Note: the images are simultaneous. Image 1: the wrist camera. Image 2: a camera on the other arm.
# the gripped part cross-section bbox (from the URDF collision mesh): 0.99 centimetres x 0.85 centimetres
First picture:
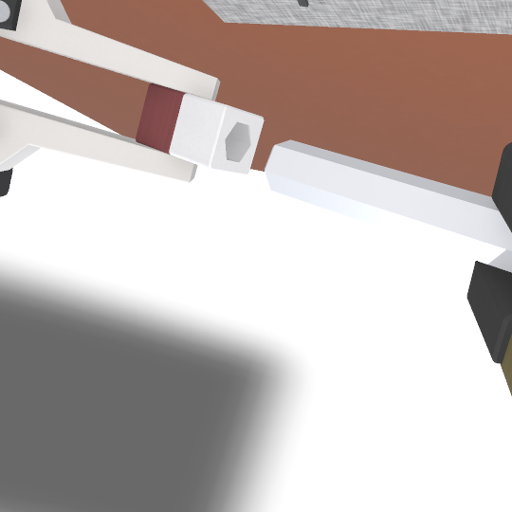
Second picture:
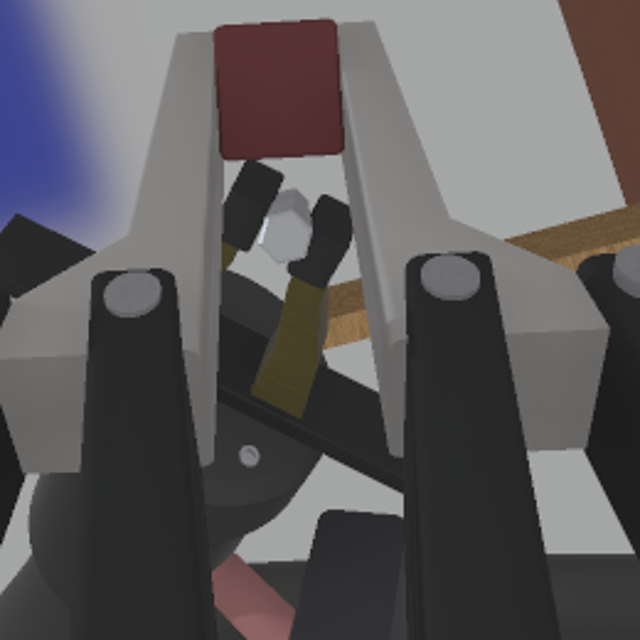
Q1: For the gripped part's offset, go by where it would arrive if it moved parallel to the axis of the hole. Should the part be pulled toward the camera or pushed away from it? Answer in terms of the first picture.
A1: pushed

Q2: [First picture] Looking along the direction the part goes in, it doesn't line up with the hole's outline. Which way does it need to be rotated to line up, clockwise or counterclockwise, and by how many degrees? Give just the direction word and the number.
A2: clockwise 19

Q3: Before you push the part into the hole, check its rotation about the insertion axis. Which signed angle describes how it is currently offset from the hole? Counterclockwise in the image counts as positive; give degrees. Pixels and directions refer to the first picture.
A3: +19°

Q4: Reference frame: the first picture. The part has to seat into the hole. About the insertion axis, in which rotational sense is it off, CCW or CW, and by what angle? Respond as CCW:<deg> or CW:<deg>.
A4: CCW:19
